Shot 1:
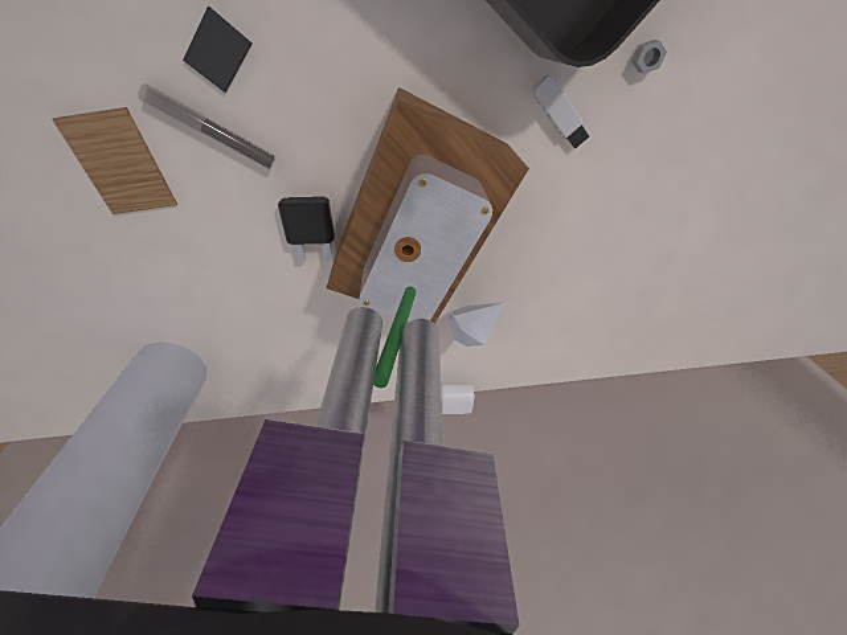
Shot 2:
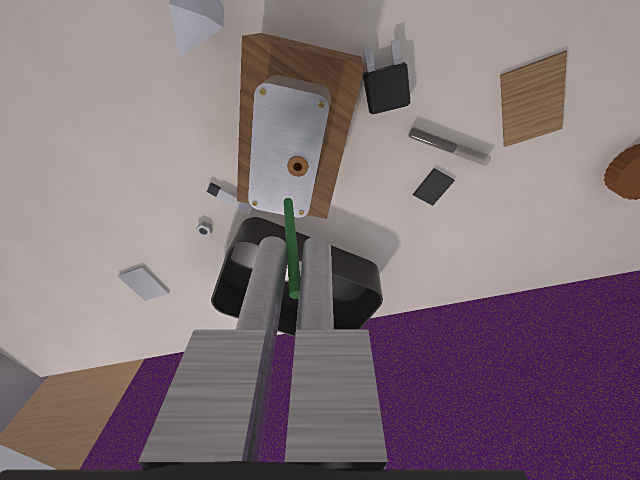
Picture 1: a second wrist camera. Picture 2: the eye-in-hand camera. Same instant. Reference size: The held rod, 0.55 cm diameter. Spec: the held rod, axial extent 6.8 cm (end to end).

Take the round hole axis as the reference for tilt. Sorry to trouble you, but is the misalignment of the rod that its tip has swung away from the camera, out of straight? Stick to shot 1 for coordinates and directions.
Yes

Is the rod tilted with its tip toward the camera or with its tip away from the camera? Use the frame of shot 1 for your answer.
It's tilted 9° with its tip away from the camera.

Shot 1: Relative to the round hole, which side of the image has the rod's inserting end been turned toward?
Right

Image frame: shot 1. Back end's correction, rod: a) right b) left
a

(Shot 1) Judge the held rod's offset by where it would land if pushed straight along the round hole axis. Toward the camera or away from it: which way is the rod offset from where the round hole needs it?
Toward

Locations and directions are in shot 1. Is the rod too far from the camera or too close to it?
Too close to the camera, by 2 mm.
